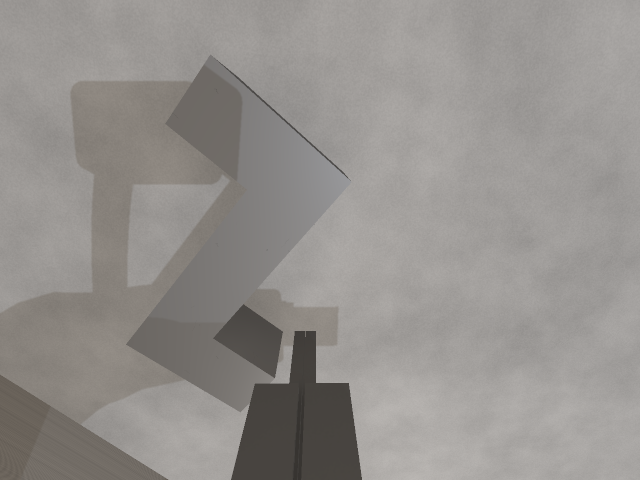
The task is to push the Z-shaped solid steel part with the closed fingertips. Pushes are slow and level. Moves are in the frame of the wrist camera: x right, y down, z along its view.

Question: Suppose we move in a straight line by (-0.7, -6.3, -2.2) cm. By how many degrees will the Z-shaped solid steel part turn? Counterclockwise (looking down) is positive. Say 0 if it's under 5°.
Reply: 16

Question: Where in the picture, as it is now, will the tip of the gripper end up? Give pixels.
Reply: (283, 196)

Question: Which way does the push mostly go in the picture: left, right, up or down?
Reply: up

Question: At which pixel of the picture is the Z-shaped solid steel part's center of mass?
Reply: (239, 254)

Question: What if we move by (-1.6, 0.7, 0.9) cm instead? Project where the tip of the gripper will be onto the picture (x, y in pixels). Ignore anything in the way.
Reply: (273, 350)

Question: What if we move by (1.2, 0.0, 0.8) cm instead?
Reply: (330, 336)

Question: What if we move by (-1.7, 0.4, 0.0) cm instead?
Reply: (267, 350)

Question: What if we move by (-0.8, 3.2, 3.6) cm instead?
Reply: (295, 374)
